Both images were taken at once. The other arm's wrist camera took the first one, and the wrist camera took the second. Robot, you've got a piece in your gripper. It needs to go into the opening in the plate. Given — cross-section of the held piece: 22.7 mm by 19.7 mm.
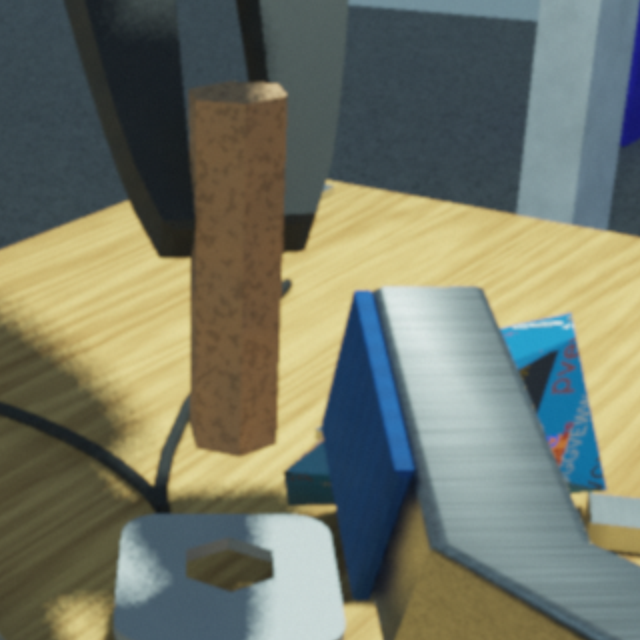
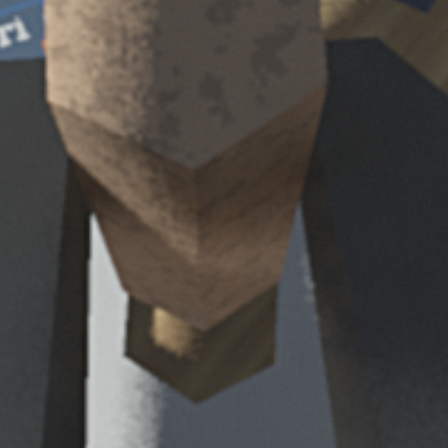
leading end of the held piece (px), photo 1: [233, 435]
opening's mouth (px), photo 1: [229, 563]
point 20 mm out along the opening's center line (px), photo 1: [230, 496]
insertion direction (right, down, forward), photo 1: [0.04, 0.90, 0.44]
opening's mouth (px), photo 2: [201, 316]
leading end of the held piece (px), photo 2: [198, 240]
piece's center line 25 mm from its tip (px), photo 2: [195, 196]
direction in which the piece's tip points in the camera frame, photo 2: [-0.02, 0.27, 0.96]
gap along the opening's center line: 39.4 mm
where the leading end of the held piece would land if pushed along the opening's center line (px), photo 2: [201, 291]
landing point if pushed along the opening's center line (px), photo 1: [231, 571]

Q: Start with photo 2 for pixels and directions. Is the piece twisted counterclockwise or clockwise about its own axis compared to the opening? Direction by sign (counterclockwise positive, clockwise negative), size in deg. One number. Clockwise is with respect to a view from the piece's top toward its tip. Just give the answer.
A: 7

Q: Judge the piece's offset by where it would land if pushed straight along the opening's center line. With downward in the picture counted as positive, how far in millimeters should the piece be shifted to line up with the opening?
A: +3.8 mm

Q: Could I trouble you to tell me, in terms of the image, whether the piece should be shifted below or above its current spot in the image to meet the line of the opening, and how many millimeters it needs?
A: Below, 3.8 mm

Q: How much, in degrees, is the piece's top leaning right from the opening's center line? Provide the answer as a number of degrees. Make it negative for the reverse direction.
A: 0

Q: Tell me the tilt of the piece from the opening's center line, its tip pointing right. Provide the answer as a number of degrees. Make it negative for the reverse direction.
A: 0
